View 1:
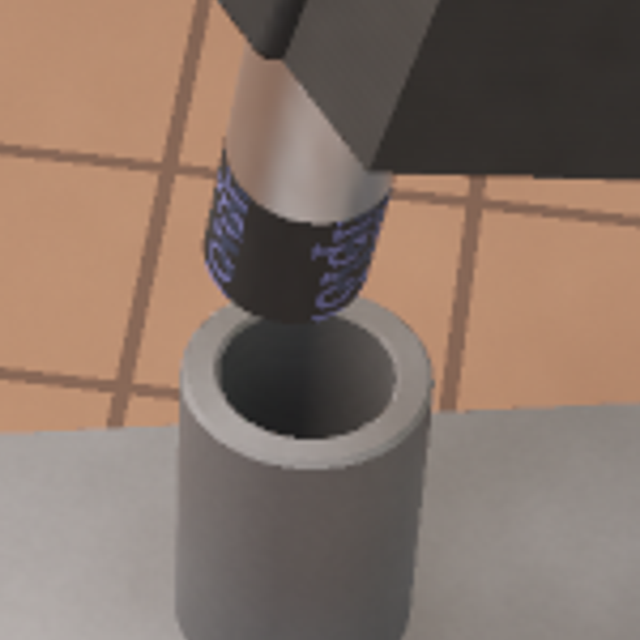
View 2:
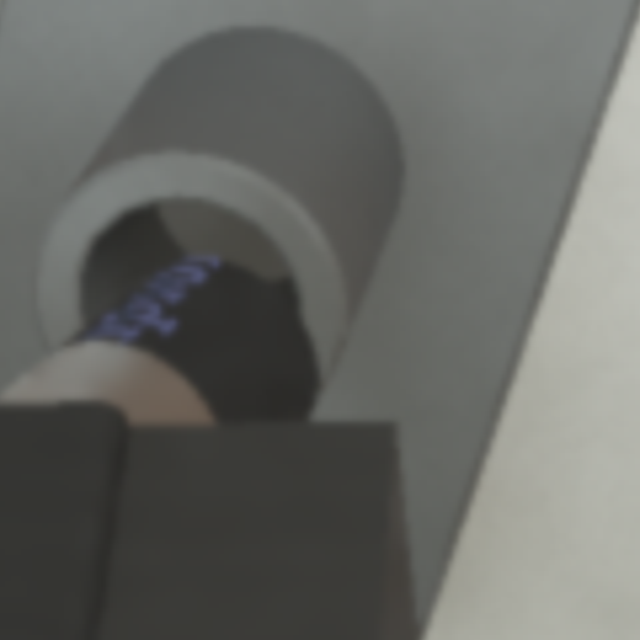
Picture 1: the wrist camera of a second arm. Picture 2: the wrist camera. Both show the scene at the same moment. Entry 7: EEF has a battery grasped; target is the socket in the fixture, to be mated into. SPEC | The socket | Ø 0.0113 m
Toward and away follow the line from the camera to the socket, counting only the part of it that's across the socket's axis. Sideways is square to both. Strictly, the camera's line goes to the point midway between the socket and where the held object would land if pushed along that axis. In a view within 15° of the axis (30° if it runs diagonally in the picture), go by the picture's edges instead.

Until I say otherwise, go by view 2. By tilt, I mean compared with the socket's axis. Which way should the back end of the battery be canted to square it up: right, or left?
It should be canted right.
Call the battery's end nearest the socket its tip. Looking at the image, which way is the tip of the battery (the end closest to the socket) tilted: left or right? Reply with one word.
right
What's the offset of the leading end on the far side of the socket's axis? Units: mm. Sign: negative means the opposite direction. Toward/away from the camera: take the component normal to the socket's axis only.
-1.9
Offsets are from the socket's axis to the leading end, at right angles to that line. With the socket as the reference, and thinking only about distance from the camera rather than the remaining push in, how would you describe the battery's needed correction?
Further from the camera
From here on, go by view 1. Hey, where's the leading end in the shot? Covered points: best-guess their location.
[285, 255]
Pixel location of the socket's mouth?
[307, 371]
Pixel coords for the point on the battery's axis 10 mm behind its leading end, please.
[309, 162]
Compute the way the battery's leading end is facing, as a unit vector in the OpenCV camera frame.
[-0.12, 0.41, 0.90]
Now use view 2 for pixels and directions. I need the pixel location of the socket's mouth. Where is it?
[187, 307]
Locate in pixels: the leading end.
[222, 357]
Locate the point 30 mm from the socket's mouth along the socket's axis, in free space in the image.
[45, 574]
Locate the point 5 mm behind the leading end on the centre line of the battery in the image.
[178, 397]
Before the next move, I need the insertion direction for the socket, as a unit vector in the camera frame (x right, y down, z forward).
[0.06, -0.45, 0.89]
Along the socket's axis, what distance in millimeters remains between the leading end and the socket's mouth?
7.3 mm
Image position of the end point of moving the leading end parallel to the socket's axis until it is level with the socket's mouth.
[249, 301]
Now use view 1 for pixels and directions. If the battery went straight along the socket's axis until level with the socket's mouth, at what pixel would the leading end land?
[281, 339]
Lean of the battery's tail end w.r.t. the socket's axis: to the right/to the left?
Right
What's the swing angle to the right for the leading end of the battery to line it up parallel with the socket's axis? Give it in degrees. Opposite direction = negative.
6
